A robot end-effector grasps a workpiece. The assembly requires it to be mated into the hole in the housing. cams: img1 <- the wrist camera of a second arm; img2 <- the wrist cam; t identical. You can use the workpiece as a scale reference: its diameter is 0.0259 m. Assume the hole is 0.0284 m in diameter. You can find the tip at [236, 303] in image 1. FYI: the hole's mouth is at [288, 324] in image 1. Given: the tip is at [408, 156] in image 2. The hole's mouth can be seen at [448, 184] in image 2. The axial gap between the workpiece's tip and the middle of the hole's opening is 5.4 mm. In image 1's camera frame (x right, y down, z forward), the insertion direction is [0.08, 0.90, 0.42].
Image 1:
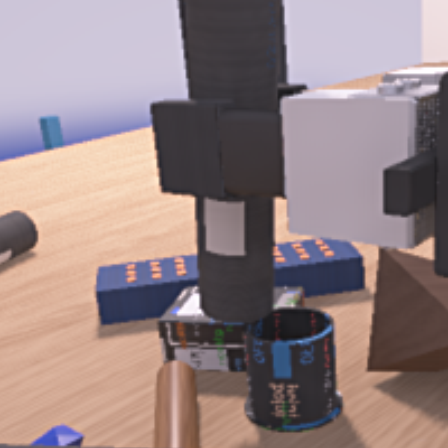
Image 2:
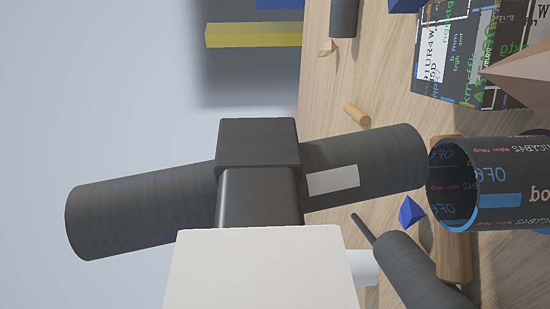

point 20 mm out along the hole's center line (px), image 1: [284, 268]
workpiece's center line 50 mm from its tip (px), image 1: [234, 165]
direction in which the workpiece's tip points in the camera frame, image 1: [0.00, 0.83, 0.55]
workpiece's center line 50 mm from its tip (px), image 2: [282, 182]
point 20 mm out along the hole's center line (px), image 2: [389, 186]
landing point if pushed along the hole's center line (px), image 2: [422, 155]
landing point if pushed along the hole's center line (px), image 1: [237, 317]
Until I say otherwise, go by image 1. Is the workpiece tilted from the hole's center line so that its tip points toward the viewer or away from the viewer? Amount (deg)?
away, 9 deg
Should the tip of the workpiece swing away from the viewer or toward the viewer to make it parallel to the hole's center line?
toward
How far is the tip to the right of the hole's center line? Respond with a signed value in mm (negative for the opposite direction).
-17.2
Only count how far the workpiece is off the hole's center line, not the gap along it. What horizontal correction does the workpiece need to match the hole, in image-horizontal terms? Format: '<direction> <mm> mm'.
right 17.2 mm
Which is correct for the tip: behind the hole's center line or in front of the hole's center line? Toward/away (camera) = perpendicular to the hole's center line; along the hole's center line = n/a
behind
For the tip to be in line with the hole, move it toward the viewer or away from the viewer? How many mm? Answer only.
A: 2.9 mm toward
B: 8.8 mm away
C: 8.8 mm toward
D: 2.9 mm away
C
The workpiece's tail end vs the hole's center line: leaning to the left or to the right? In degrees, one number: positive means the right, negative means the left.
4
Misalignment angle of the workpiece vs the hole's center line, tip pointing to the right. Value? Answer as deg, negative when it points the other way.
-4
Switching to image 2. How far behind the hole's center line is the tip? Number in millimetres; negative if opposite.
16.1
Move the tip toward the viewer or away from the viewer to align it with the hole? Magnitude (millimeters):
toward, 16.1 mm
